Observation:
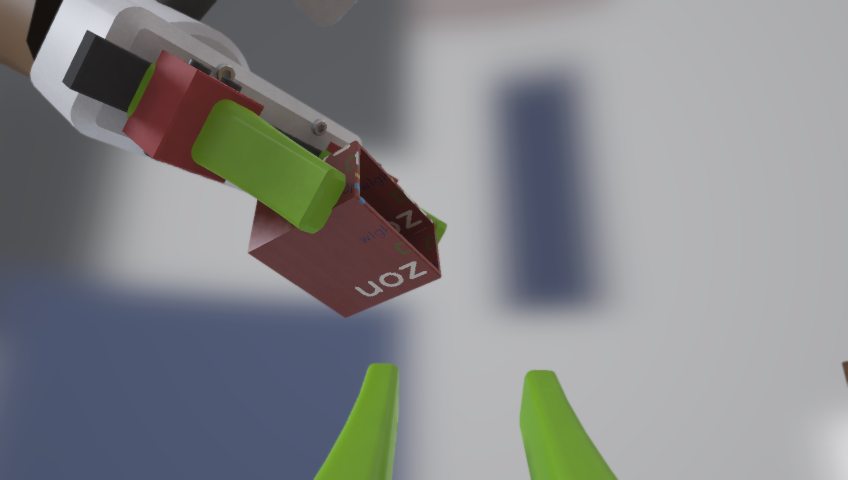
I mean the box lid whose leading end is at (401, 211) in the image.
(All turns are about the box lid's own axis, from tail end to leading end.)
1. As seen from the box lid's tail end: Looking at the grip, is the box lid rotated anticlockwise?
Yes
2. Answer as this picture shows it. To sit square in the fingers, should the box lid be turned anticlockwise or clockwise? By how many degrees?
Anticlockwise, 20°
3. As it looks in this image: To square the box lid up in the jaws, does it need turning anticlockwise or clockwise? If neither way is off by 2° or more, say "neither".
Anticlockwise
